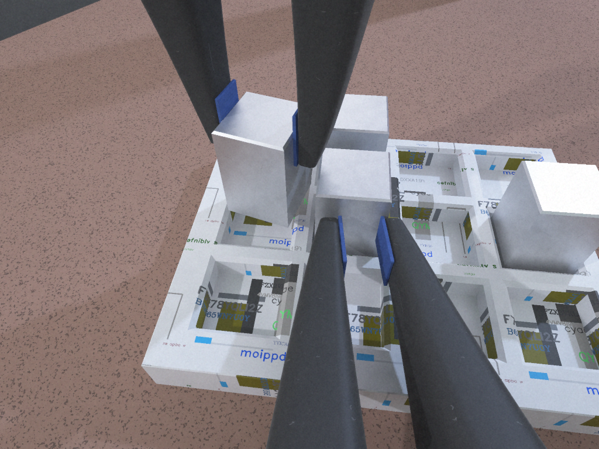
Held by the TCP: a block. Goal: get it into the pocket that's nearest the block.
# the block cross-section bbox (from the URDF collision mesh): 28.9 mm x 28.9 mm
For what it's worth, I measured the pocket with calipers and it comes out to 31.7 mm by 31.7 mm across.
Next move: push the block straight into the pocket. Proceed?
Not yet. Roll the block 15° counterclockwise, as seen from its tail end. Shift the block 5.9 mm left and 3.8 mm closer to the camera. Then push it straight in.
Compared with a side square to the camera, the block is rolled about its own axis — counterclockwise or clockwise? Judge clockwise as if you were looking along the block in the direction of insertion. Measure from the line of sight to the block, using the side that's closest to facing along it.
clockwise
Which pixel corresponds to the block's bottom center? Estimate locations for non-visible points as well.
(271, 197)
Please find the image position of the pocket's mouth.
(260, 217)
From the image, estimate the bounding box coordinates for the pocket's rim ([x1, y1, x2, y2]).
[219, 190, 297, 247]
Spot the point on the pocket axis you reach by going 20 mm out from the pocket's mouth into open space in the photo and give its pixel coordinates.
(256, 187)
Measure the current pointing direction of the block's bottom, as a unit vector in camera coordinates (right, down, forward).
[0.01, 0.64, 0.77]
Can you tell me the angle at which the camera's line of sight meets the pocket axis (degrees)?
41°
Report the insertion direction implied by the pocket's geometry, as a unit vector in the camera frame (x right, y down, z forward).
[0.01, 0.64, 0.77]
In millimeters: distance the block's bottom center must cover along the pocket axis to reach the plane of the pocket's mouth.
8.5 mm
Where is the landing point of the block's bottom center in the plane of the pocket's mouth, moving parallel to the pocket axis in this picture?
(272, 209)
